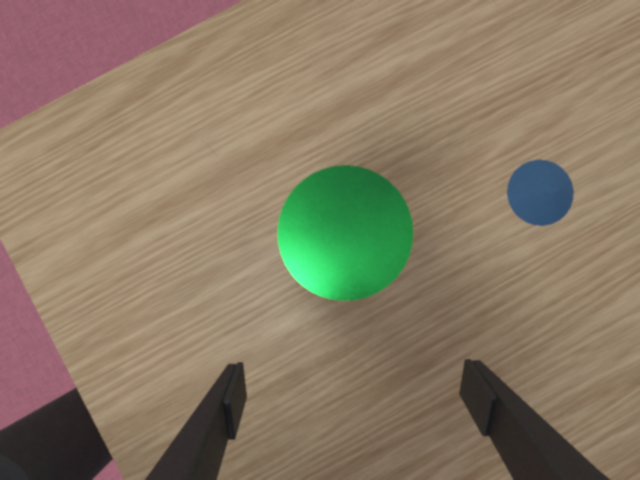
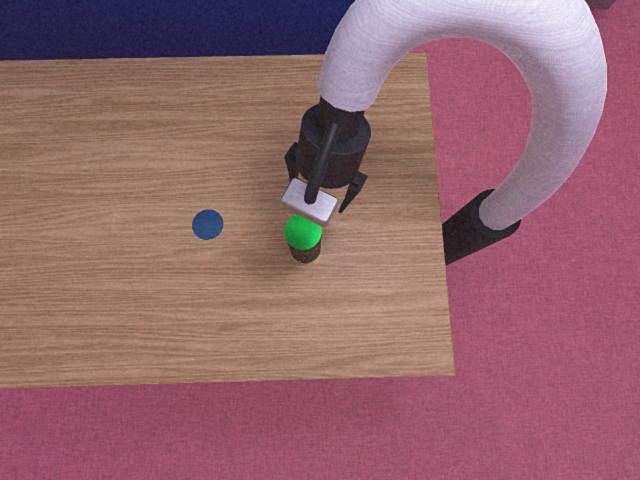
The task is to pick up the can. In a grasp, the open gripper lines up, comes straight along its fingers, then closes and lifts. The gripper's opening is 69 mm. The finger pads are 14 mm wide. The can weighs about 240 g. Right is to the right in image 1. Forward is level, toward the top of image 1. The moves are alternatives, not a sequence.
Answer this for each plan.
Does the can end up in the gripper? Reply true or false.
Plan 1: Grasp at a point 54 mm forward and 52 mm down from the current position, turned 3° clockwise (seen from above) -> true
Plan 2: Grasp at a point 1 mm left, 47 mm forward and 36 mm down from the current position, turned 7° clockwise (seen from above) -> true
